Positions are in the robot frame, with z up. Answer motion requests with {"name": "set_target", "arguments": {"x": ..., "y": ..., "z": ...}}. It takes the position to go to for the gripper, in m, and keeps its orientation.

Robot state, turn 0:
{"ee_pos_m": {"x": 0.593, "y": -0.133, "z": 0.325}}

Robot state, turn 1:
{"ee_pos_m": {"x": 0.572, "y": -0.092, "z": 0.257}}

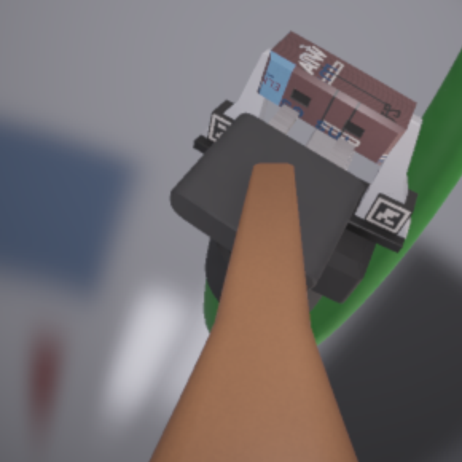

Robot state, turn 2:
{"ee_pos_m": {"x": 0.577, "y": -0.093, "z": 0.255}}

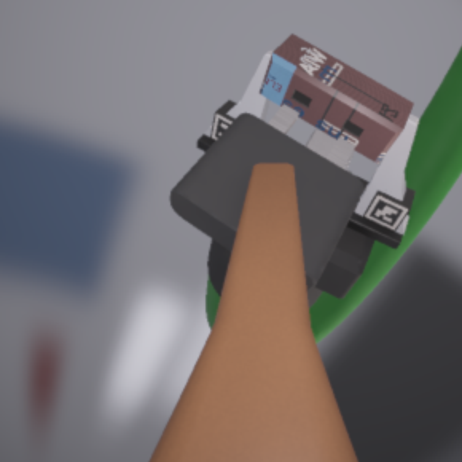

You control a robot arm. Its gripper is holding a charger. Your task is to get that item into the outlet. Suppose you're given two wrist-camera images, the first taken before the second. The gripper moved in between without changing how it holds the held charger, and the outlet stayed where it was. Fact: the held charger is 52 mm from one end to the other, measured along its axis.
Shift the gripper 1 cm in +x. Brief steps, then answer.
Now at {"x": 0.577, "y": -0.093, "z": 0.255}
Move by {"x": 0.010, "y": 0.000, "z": 0.000}
x: 0.577 + 0.010 = 0.587
y: -0.093 + 0.000 = -0.093
z: 0.255 + 0.000 = 0.255
Final answer: {"name": "set_target", "arguments": {"x": 0.587, "y": -0.093, "z": 0.255}}

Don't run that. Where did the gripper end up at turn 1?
{"x": 0.572, "y": -0.092, "z": 0.257}
